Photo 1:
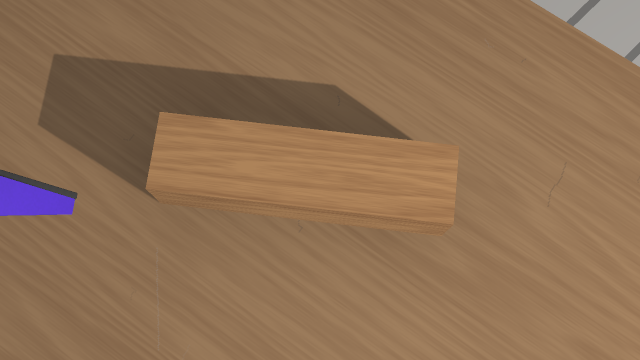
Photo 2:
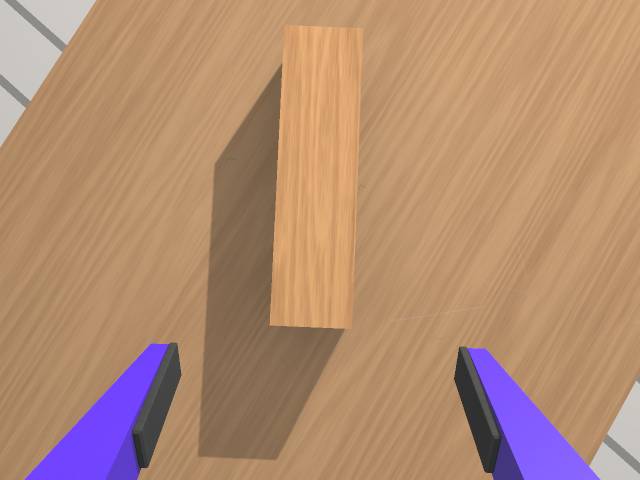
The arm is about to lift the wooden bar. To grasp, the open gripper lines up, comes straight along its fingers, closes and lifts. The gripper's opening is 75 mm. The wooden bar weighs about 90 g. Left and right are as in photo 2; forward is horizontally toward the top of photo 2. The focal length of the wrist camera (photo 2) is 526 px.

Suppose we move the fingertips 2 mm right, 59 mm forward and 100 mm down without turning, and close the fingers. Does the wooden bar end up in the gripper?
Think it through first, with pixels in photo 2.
Open fingertips: (242, 197) and (402, 199)
Their height above the table: 18 mm
Way in: clear.
The fingers overlap it by 17 mm from their tips.
Width at the pads: 35 mm
Once gripped, the pads press on it head-on.
Weight: about 90 g
Center of mass: (317, 180)
The pads can hold that.
Answer: Yes.

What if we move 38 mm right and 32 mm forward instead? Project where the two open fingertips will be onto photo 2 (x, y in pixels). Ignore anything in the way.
(318, 239) and (590, 243)

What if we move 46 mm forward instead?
(182, 191) and (453, 195)
